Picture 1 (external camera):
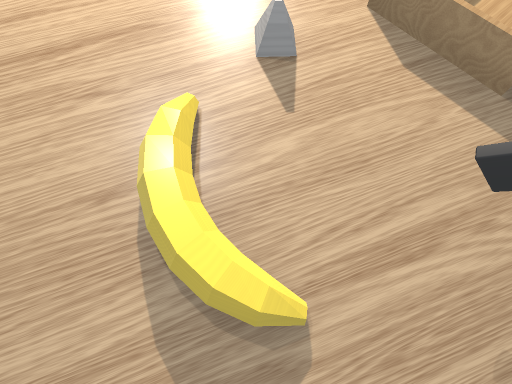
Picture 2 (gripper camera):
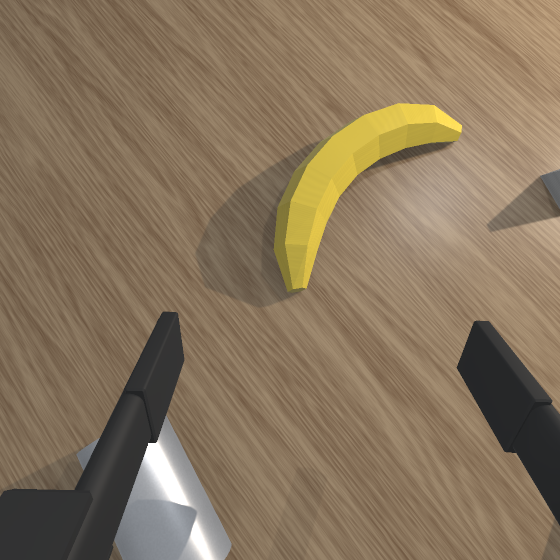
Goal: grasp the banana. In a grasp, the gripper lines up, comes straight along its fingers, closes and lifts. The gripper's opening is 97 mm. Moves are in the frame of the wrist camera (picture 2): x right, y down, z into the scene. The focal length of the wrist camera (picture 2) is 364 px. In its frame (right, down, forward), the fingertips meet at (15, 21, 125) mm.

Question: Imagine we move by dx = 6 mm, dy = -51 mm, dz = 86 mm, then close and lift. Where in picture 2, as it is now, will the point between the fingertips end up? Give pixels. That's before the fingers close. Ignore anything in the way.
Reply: (315, 227)

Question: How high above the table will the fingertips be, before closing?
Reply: 11 mm

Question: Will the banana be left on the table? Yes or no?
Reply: No

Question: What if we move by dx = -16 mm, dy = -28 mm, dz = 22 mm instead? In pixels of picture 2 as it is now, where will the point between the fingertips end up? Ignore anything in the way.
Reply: (276, 262)

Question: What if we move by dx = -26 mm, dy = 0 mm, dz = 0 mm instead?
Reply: (248, 340)
